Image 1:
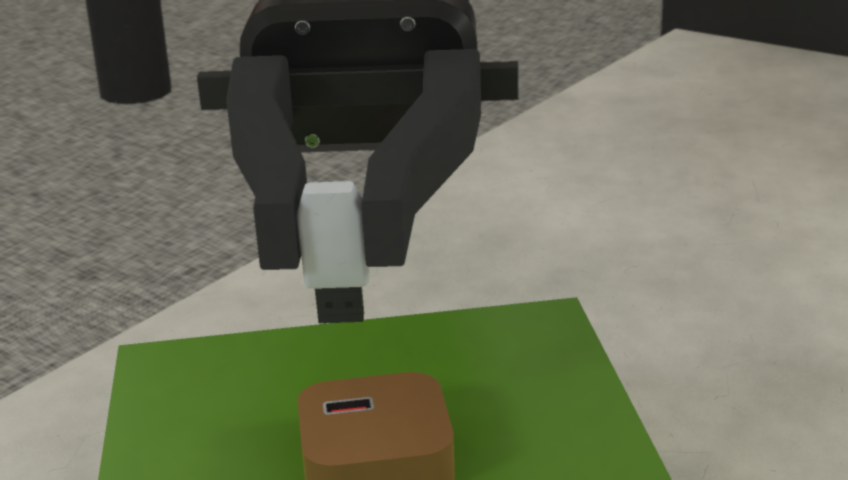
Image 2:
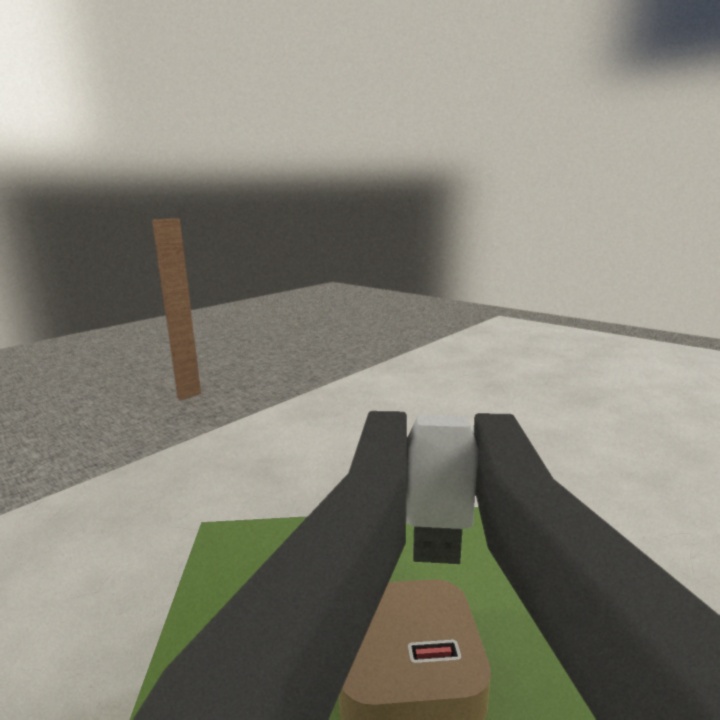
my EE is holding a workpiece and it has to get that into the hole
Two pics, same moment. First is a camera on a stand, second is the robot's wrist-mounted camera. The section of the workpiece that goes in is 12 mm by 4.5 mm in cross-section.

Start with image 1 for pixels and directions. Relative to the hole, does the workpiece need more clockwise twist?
No.
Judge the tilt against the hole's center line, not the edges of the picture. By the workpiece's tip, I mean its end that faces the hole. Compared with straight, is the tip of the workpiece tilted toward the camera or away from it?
The tip is tilted 2° away from the camera.
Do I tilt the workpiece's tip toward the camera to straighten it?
Yes.
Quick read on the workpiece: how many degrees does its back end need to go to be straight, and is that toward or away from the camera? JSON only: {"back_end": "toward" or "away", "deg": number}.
{"back_end": "away", "deg": 2}
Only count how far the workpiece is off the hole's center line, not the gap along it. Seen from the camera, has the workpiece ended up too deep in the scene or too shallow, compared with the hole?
Too shallow
